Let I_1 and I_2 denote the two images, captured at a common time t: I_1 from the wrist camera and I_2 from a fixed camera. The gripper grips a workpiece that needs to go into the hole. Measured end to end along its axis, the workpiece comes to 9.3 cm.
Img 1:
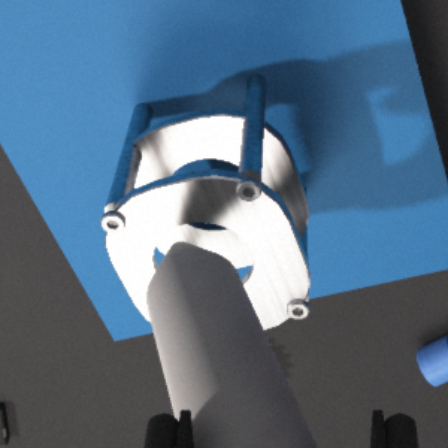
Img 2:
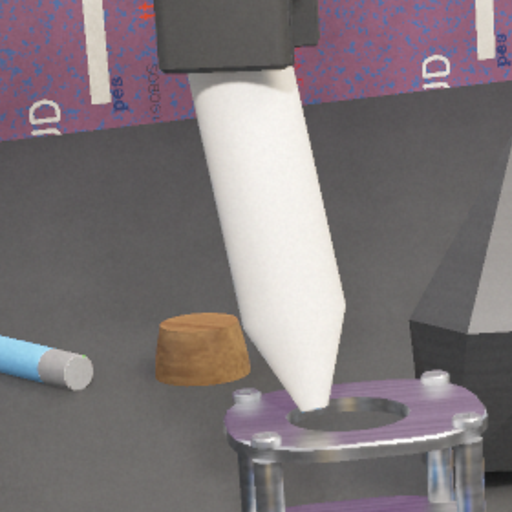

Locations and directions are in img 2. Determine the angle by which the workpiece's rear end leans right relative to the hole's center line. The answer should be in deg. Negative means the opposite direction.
-9
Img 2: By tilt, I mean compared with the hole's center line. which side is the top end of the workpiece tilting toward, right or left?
left
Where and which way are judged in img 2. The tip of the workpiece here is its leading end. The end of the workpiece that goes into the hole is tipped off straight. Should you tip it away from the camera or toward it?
away
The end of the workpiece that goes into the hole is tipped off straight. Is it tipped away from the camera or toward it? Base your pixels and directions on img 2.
toward
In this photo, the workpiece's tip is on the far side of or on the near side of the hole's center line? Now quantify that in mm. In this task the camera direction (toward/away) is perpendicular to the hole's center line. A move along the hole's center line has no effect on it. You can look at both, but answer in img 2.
near side, 4 mm
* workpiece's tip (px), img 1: [179, 250]
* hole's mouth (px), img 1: [203, 261]
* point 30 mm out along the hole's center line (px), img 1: [189, 372]
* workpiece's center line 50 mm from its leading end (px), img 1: [232, 403]
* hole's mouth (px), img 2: [348, 413]
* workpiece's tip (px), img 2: [314, 409]
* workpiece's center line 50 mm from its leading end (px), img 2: [254, 133]
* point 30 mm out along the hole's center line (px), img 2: [338, 248]
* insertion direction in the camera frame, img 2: [0.06, 0.95, 0.30]
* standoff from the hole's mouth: 2 mm
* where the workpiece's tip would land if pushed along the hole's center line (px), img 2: [315, 421]
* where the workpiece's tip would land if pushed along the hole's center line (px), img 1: [180, 243]
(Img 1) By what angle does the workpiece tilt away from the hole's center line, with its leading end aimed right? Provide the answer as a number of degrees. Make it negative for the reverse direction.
-15
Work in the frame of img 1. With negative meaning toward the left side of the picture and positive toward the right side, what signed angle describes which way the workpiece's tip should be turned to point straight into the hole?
+15°
